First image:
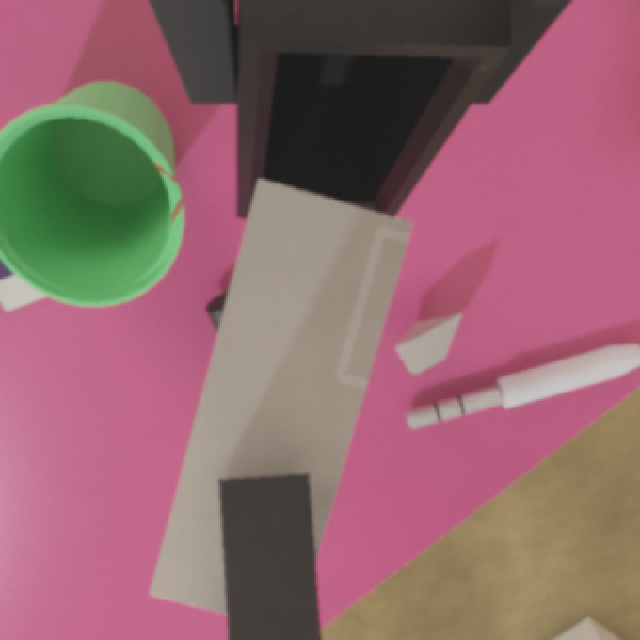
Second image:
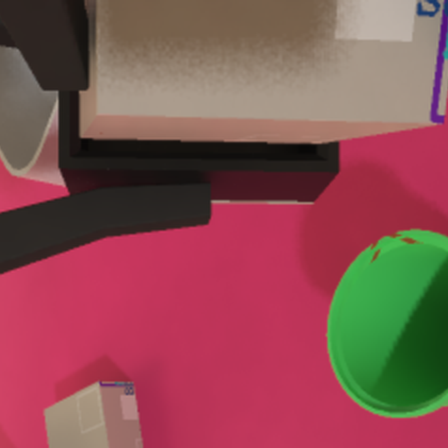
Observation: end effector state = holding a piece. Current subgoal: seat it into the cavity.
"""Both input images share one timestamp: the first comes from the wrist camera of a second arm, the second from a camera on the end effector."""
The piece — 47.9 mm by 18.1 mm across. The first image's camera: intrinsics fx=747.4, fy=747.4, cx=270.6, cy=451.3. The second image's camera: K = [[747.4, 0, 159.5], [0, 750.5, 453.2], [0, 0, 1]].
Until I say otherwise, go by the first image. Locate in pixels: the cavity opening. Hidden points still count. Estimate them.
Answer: (337, 155)
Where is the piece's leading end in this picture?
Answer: (319, 235)
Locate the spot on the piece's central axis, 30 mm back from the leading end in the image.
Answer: (264, 435)
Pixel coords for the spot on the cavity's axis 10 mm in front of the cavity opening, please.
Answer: (337, 224)
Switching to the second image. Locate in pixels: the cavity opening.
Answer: (200, 99)
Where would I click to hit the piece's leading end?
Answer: (204, 89)
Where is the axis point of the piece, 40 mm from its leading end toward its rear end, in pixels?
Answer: (260, 55)
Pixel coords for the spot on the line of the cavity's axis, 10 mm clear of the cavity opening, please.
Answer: (203, 78)
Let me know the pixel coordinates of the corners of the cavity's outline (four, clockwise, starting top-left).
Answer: (79, 46), (321, 50), (319, 151), (79, 147)
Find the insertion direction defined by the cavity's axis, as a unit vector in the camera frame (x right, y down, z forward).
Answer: [-0.01, -0.08, 1.00]
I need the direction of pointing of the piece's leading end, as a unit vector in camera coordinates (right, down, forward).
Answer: [-0.14, -0.33, 0.93]
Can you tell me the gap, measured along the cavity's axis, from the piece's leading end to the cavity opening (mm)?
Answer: 11.5 mm
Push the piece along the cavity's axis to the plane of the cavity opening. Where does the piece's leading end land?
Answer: (200, 112)
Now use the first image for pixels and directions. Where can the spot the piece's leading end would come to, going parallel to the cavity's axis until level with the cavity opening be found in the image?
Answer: (318, 155)
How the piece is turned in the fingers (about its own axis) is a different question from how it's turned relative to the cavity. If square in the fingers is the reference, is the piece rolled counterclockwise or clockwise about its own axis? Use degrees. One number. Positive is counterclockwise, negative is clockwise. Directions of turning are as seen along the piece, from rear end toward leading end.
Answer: -1
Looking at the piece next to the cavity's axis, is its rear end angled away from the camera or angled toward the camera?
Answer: Away
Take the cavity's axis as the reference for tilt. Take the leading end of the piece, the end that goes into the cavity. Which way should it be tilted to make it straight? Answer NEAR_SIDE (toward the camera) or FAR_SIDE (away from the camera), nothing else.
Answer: FAR_SIDE
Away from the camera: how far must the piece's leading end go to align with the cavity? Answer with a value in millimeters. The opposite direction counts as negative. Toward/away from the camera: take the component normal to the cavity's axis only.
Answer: 0.2
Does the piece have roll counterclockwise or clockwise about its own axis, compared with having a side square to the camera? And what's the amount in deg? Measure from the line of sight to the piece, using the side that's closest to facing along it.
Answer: Clockwise, 2°
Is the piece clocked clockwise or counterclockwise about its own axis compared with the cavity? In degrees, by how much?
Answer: Counterclockwise, 1°
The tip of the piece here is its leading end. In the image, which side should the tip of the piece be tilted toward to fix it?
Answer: Left
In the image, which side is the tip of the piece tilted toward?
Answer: Right
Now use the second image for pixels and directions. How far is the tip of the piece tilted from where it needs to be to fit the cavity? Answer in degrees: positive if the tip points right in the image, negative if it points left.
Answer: -10°
